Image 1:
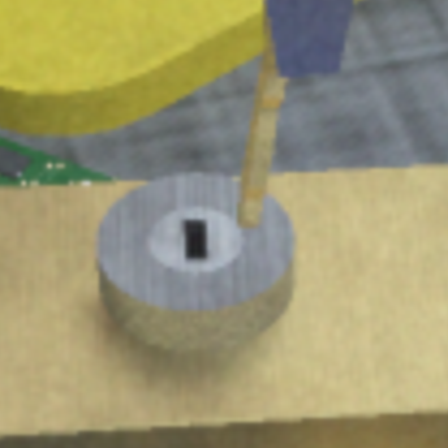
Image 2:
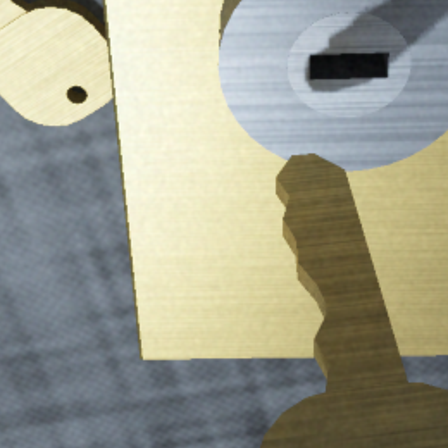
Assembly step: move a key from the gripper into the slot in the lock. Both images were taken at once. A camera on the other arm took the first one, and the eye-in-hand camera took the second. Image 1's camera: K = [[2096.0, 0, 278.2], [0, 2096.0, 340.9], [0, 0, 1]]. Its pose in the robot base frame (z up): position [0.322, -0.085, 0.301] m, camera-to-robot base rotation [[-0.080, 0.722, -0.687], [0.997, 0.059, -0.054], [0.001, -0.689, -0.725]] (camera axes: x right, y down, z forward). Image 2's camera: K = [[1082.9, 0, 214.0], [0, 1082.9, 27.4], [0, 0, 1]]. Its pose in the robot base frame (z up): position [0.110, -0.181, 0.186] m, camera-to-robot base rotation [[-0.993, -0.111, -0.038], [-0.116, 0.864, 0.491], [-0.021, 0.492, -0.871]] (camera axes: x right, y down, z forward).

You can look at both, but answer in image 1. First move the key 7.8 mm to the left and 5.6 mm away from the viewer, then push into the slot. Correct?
No. Swing the key's rear end 9° to the left and 8° toward the viewer, pivoting on its leading end. Then make that move, and push it straight in.

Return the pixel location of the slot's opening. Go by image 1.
(195, 239)

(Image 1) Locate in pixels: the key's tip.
(246, 223)

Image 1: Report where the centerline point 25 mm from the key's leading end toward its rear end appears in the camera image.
(272, 80)

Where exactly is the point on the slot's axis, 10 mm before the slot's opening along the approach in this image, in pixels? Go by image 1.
(193, 191)

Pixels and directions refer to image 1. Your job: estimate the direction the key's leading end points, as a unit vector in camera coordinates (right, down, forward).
[-0.16, 0.78, 0.61]

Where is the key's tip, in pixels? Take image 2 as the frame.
(302, 162)

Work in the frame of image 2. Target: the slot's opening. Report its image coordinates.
(349, 66)

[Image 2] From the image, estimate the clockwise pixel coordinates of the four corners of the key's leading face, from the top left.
(291, 155), (313, 153), (312, 169), (291, 172)

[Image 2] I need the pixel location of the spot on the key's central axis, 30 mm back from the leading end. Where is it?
(361, 394)

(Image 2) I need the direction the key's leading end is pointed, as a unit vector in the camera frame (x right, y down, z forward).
[-0.12, -0.62, 0.77]

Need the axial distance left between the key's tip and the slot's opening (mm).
8.5 mm

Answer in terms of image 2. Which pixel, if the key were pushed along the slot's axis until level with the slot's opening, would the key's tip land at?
(298, 120)

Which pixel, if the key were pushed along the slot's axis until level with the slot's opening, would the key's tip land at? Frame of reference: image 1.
(247, 263)

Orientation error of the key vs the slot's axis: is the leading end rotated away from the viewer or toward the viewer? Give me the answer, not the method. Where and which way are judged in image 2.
toward

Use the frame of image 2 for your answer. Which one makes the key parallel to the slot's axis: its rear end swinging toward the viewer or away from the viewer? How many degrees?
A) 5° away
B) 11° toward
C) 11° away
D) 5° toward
B
